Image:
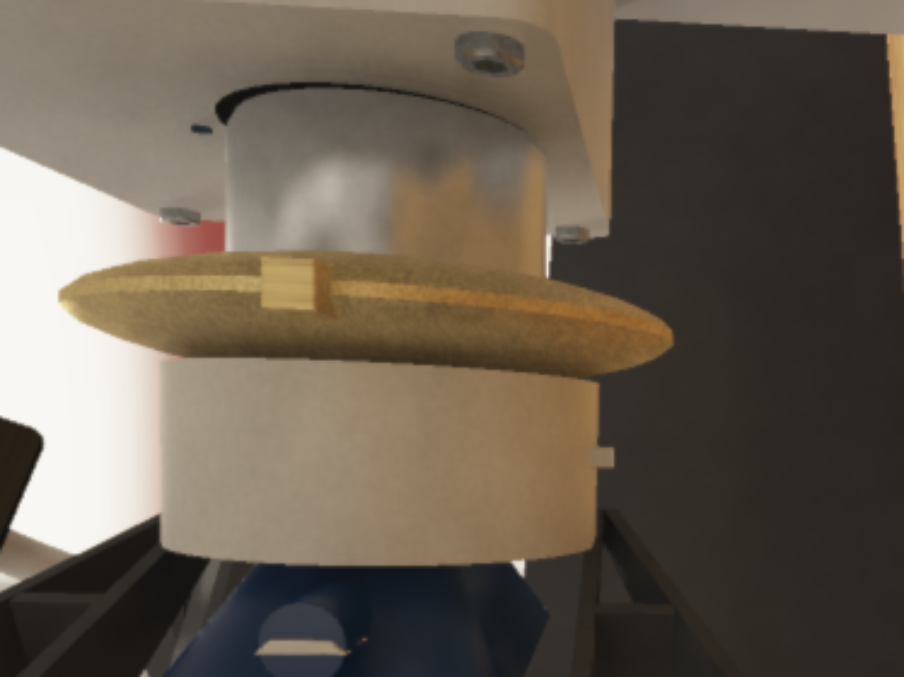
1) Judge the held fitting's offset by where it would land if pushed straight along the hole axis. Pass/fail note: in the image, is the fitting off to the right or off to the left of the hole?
Off to the right
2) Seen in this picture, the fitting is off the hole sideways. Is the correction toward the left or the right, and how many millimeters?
Toward the left, 1.0 mm
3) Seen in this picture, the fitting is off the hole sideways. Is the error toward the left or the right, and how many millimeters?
Toward the right, 1.0 mm
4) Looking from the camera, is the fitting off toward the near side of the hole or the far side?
Near side
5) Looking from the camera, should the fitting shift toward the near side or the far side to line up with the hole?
Far side
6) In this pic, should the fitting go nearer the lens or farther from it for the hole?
Farther
